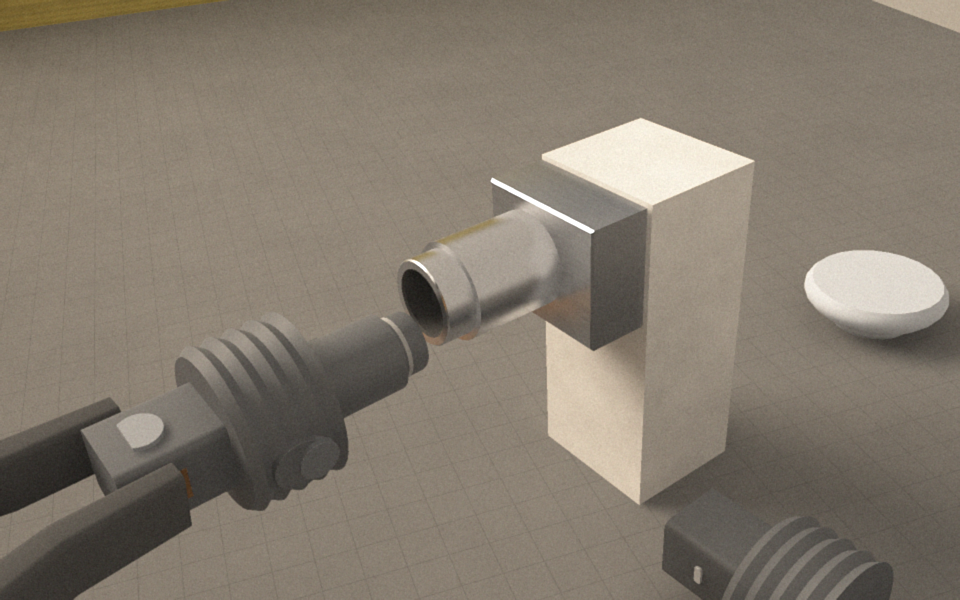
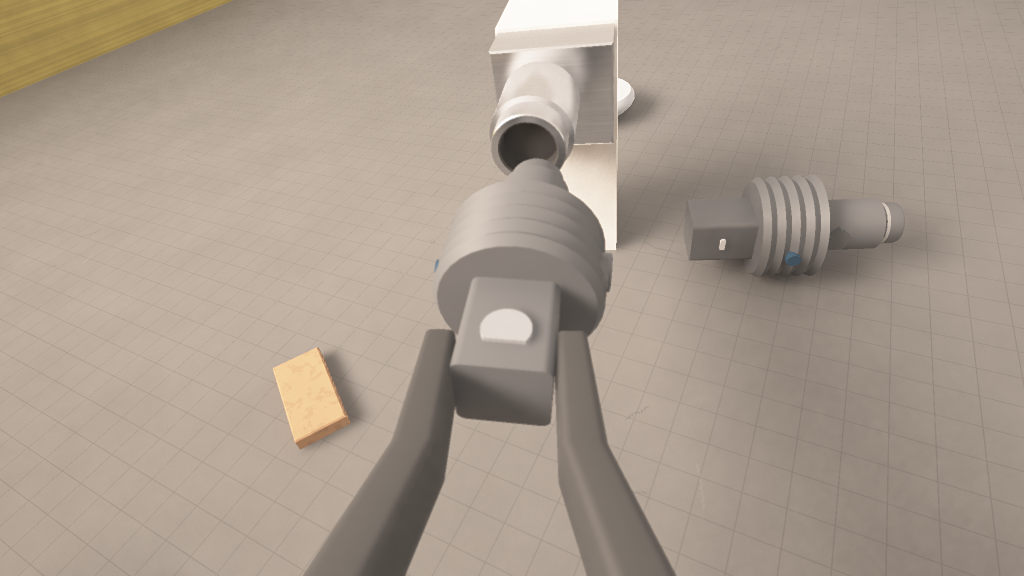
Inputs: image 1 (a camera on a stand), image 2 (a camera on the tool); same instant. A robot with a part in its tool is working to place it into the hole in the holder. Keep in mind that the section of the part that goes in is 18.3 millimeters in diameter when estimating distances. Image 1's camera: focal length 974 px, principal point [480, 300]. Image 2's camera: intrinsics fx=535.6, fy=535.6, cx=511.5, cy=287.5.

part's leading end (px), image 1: [410, 339]
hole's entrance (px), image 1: [421, 303]
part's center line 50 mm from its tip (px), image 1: [252, 415]
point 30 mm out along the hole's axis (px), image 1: [330, 343]
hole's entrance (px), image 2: [528, 150]
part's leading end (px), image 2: [537, 180]
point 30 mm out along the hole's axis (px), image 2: [515, 200]
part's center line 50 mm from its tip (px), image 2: [521, 280]
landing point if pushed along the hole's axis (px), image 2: [539, 170]
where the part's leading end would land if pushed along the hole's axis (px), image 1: [430, 331]

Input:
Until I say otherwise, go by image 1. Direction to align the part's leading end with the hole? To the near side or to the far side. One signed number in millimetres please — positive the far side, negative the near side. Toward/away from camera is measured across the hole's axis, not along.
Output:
-2.1

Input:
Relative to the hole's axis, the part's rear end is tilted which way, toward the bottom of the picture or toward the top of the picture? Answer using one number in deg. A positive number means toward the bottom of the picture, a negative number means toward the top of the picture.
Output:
+1

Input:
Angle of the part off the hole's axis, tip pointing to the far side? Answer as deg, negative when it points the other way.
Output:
+1

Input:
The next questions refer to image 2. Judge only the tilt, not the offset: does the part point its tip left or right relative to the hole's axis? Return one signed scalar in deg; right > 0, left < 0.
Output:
-1
